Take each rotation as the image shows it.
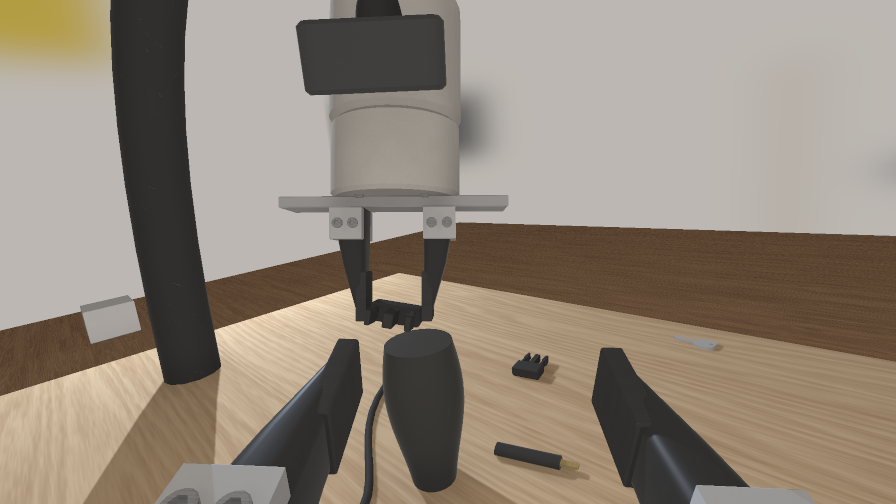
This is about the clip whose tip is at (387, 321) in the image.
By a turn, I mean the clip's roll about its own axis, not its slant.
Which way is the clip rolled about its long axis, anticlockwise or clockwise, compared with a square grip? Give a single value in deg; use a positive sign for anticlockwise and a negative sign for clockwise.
-9

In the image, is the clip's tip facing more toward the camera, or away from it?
Toward
